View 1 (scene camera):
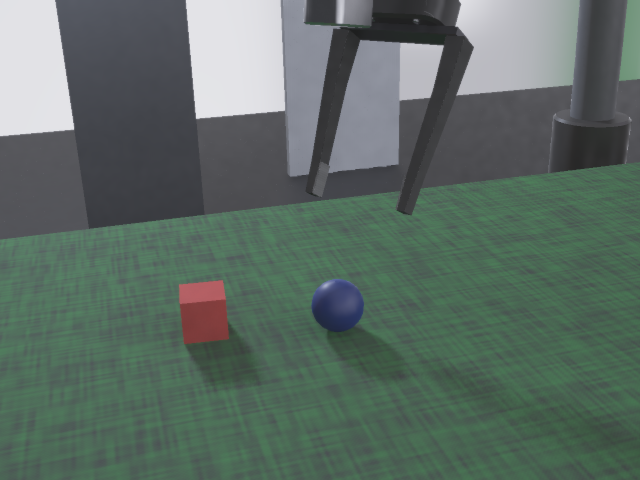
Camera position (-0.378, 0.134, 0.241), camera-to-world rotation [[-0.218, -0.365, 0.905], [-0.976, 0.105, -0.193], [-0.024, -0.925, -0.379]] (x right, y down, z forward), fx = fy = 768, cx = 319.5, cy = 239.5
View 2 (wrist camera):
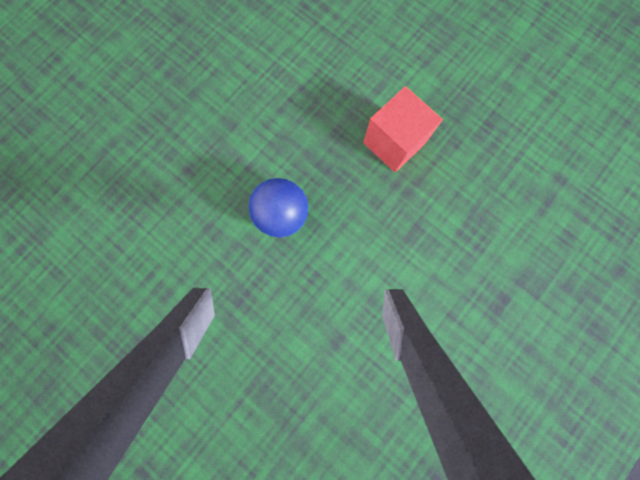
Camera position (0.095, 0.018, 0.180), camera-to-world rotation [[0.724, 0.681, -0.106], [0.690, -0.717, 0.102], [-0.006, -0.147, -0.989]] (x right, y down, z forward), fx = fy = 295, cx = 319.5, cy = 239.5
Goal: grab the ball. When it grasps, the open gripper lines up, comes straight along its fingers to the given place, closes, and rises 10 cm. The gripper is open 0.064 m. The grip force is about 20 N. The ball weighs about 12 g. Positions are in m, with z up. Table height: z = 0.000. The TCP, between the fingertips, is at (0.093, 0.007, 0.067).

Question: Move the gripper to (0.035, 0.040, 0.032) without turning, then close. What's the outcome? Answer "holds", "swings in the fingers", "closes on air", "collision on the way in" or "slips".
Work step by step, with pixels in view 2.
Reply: Open fingertips: (207, 173) and (328, 174)
Their height above the table: 0.032 m
Way in: clear.
The fingers overlap it by 0.002 m from their tips.
They meet a corner or a slope.
That's too steep for friction to hold.
Answer: slips
